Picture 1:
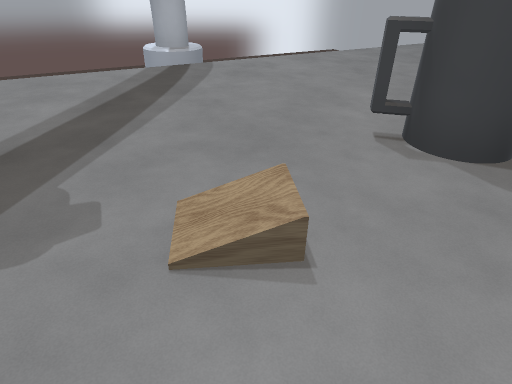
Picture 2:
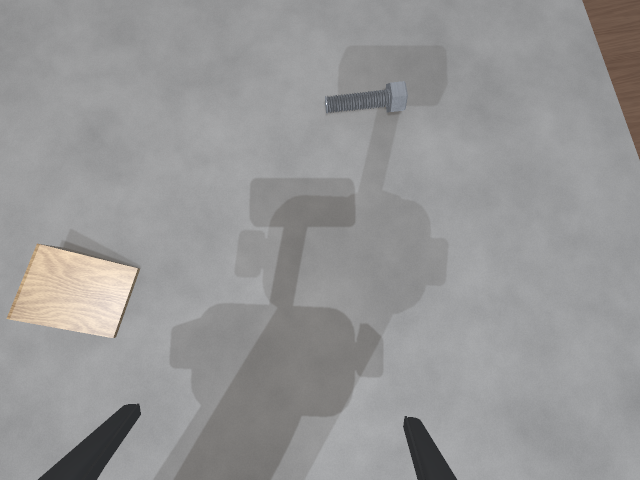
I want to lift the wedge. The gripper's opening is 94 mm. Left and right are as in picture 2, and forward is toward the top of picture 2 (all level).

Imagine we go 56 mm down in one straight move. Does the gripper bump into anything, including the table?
No.
